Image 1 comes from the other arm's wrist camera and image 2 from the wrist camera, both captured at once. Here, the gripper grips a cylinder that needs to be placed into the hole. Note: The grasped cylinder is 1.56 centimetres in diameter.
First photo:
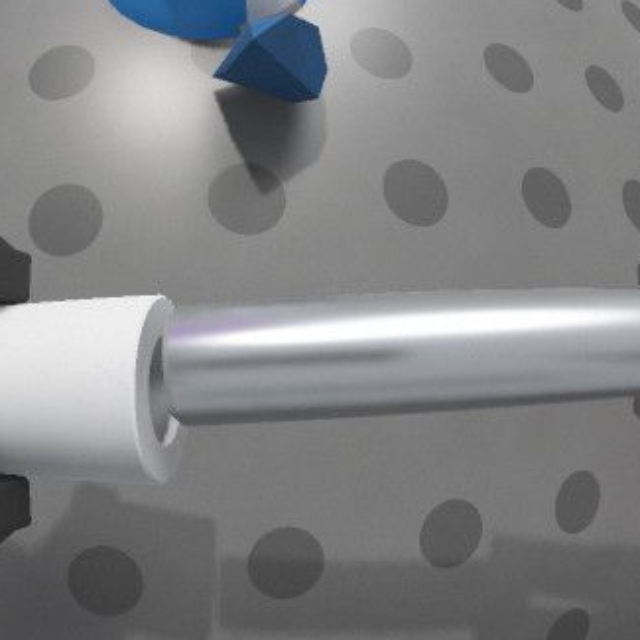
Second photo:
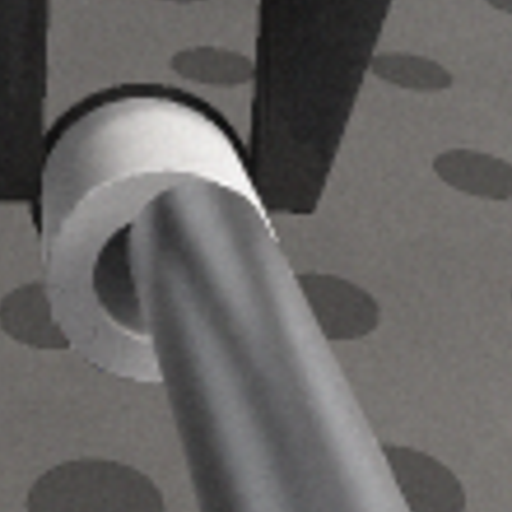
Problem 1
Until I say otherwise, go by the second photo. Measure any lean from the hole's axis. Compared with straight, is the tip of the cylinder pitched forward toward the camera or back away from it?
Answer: The tip is pitched forward toward the camera.

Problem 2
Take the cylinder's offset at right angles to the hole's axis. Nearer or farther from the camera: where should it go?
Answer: farther

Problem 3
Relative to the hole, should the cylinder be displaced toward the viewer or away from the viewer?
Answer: Away from the viewer

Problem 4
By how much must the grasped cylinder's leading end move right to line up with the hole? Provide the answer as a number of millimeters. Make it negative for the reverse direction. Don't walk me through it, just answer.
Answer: -4.6
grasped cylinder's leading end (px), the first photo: (175, 367)
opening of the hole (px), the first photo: (166, 389)
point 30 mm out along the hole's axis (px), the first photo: (383, 389)
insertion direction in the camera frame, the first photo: [-0.98, 0.00, 0.21]
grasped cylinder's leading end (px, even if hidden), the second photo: (196, 243)
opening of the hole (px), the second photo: (163, 279)
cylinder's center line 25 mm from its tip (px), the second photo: (239, 349)
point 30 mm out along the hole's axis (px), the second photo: (192, 396)
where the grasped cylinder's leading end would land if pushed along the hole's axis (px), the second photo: (193, 235)
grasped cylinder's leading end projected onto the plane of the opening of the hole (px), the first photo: (154, 367)

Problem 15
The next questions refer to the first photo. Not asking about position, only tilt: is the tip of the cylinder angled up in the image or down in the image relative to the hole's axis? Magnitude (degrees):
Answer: 3° down

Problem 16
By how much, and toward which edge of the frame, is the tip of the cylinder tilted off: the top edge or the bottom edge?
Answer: 3° toward the bottom edge

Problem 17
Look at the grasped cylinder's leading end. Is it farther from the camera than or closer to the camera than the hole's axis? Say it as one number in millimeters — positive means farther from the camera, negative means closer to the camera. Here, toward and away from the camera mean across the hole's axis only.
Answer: -5.5

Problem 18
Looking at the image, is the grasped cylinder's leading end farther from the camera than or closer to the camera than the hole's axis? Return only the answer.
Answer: closer
